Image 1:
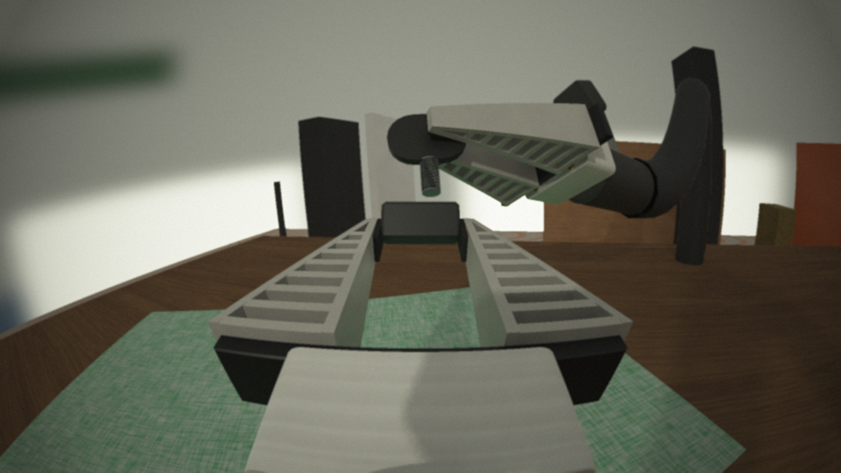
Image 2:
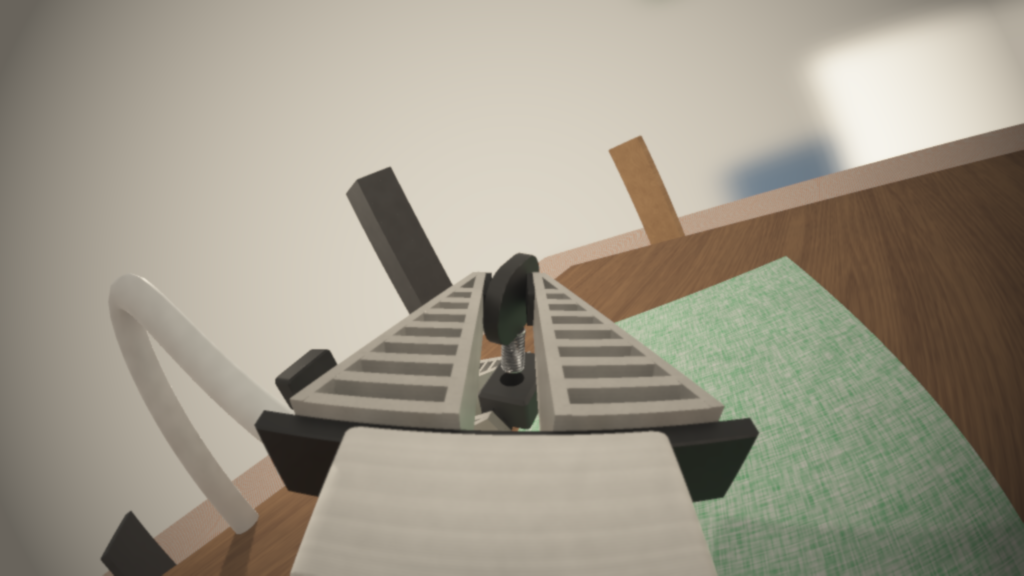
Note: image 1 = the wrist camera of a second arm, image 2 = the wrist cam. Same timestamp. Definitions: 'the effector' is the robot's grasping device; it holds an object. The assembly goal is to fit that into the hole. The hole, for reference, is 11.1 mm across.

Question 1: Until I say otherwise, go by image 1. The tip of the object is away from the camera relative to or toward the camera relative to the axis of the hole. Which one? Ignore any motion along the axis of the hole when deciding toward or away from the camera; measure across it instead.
away

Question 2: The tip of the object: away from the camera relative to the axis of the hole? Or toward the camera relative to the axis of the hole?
away

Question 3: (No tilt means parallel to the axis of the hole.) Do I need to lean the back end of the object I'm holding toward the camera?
Yes.

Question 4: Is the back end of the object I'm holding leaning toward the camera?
No.

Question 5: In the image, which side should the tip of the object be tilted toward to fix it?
Left
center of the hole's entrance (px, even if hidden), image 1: (429, 207)
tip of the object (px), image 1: (431, 193)
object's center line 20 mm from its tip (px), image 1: (428, 159)
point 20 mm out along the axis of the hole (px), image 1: (428, 169)
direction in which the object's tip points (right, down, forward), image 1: [0.06, 0.95, -0.31]
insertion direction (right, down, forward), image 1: [0.00, 0.98, -0.20]
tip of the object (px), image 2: (512, 366)
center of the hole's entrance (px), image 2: (511, 378)
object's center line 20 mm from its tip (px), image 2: (513, 327)
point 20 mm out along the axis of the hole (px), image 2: (506, 341)
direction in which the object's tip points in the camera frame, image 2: [-0.02, 0.90, 0.43]
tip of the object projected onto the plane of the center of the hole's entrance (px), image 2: (514, 380)
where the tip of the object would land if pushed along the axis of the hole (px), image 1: (431, 208)

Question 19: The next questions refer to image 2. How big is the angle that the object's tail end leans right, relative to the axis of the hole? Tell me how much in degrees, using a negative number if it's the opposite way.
+7.1
